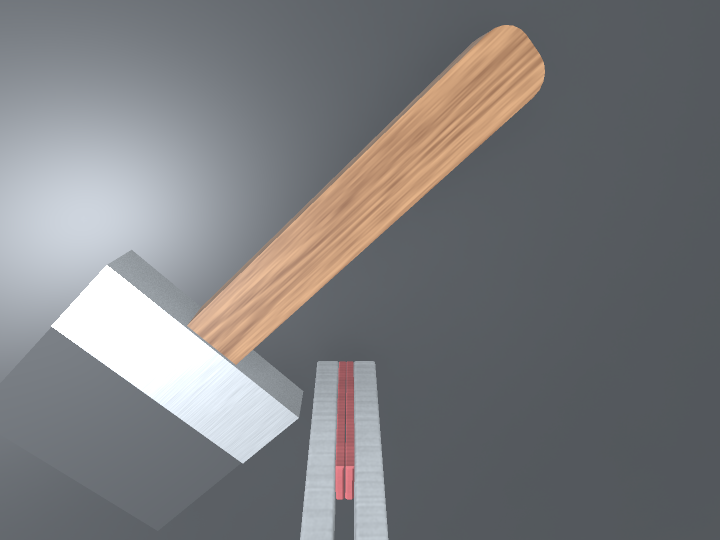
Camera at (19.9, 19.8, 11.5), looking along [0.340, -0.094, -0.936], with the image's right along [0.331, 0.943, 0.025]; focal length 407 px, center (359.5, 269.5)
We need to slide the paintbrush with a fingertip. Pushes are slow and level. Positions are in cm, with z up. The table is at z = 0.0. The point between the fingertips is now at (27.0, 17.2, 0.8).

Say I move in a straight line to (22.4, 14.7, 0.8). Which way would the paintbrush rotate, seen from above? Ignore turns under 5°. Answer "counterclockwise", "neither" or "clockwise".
counterclockwise
